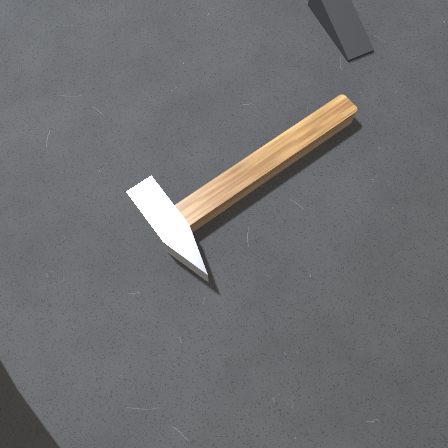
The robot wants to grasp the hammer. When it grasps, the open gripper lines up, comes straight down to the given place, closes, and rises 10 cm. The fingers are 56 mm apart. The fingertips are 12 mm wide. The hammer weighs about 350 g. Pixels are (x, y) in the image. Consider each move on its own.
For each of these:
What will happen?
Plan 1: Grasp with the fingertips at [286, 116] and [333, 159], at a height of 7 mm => It swings in the fingers, since they grip too far from its center of mass.
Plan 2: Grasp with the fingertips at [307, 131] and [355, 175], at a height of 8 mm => A finger hits the hammer on the way in.
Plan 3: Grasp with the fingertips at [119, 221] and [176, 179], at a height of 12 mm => It's held firmly, and lifts cleanly.
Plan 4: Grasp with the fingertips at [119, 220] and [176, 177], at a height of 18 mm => It's held firmly, and lifts cleanly.
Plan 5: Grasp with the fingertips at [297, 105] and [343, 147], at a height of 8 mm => It swings in the fingers, since they grip too far from its center of mass.
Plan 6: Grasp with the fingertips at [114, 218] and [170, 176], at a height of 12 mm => It's held firmly, and lifts cleanly.
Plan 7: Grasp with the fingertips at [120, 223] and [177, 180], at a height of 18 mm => It's held firmly, and lifts cleanly.
